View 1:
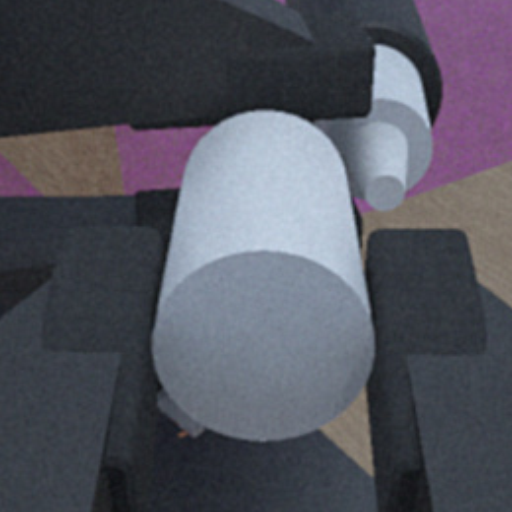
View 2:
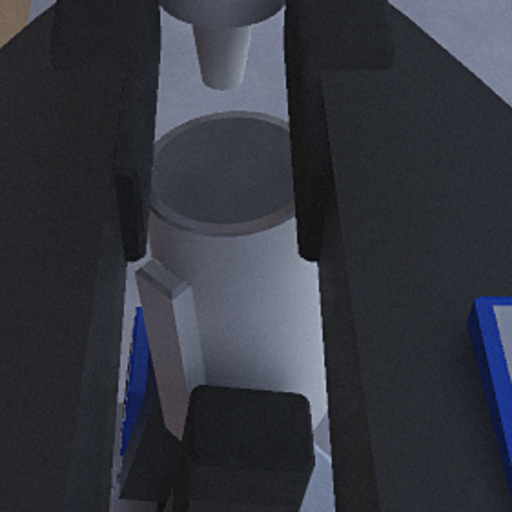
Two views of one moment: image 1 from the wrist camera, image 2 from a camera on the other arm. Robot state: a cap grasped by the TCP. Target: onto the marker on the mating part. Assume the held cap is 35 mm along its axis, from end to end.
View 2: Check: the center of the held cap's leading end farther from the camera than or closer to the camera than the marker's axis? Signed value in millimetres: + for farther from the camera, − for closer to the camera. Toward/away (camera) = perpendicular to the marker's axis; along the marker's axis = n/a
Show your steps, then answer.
View 2: leading end at (230, 166), marker at (222, 78)
View 1: leading end at (264, 189), marker at (385, 193)
Let g be the gap along the axis, d the offset away from view 2's camera, and s the offset to the right in view 2
s ≈ 0.9 mm
In view 2 it looks 8.7 mm out along the axis: 0.81 g - 0.59 d = 8.7
In view 1 it looks -12.9 mm across the axis (right is positive): 0.97 d + 0.24 s = -12.9
Solving: g = 0.9 mm, d = -13.5 mm
Final answer: -13.5

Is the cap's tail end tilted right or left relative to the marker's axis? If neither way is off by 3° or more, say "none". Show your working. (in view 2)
Leading end at (230, 166)
30 mm back along its center line: (251, 360)
If it were straight, that would be at (229, 360)
The difference has a component of 22.0 px right
At about 8.62 px/mm, that's 22.0 / 8.62 = 2.6 mm
Its tail end leans asin(2.6 / 30) = 5° that way, so its leading end points left
Final answer: Right

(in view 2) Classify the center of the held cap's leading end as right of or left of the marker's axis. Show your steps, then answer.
Leading end at (230, 166), marker at (222, 78)
Gap along the axis ≈ 0.9 mm
Pushed straight on, it lands at (230, 160)
Its miss has a component of 8.4 px right
Scale that way ≈ 9.67 px/mm
Offset = 8.4 / 9.67 = 0.9 mm
Final answer: Right
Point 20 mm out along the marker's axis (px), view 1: (404, 289)
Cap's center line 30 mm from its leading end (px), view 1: (263, 323)
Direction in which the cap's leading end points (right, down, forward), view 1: [0.03, -0.51, 0.86]
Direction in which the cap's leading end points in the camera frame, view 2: [-0.08, -0.82, -0.56]
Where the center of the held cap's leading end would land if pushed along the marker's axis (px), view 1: (264, 186)

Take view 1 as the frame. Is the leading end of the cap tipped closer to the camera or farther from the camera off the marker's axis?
Farther
